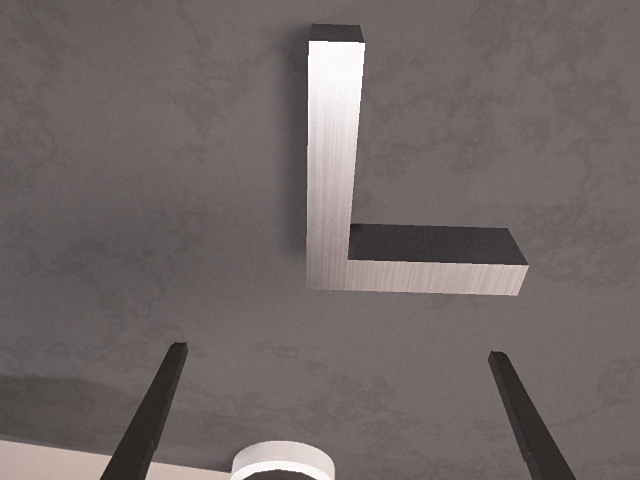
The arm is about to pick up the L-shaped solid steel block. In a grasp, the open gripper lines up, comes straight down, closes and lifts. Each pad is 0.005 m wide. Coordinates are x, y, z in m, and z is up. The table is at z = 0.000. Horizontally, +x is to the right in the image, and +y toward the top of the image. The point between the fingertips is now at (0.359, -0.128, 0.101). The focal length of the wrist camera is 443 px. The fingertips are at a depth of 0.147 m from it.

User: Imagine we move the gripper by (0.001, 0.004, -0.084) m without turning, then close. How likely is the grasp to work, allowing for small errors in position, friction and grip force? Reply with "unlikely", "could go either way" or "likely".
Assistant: likely

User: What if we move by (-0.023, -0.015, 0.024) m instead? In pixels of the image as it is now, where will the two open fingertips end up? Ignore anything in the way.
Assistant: (101, 439) and (427, 449)

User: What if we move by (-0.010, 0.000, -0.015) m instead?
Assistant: (169, 313) and (447, 321)

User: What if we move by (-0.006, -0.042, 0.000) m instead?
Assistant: (190, 418) and (448, 425)

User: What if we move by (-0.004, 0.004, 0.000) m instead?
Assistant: (173, 337) and (479, 346)

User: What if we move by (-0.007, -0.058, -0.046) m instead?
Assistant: (218, 352) and (421, 358)

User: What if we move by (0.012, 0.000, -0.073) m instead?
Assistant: (254, 223) and (470, 230)

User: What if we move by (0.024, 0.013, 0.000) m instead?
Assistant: (256, 318) and (576, 328)

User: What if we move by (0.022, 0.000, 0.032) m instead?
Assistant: (239, 441) and (607, 451)
